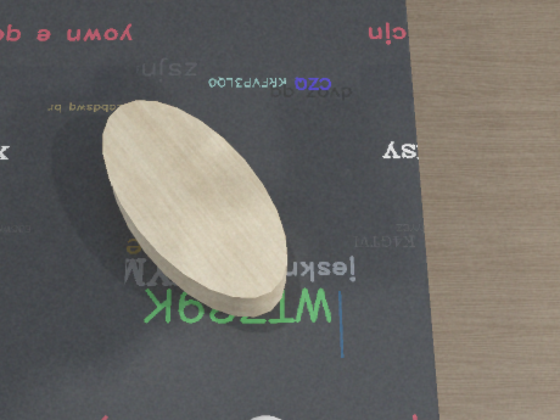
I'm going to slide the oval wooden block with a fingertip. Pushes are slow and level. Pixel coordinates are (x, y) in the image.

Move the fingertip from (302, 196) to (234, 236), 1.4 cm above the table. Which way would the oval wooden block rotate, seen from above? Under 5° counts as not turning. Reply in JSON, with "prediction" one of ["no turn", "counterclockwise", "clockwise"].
{"prediction": "clockwise"}
